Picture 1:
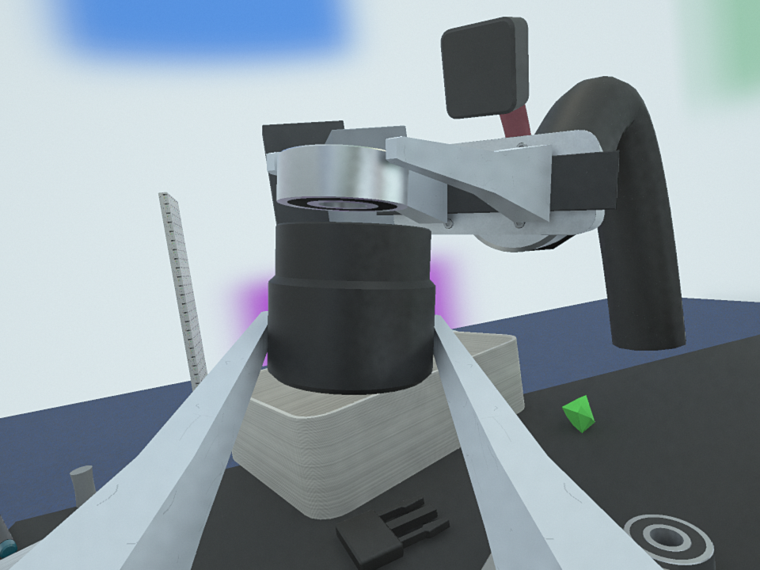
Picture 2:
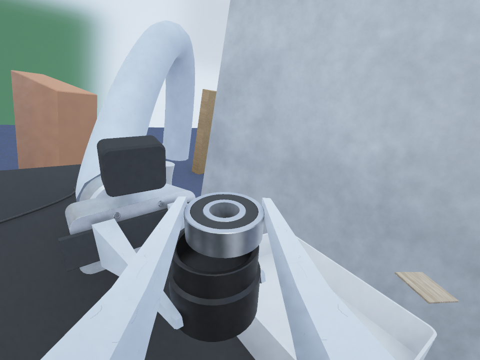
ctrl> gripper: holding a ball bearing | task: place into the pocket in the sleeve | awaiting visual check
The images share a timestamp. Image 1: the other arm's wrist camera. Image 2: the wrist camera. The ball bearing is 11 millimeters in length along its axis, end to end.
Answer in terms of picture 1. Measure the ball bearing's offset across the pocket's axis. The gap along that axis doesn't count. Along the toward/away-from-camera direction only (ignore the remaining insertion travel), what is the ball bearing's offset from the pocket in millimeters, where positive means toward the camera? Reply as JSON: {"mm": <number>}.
{"mm": -2.2}

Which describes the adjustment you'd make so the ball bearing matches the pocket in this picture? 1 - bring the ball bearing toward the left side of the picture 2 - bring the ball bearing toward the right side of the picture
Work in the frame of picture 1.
2

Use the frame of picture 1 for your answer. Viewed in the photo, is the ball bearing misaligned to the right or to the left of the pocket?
Left

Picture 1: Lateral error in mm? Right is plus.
-2.9 mm
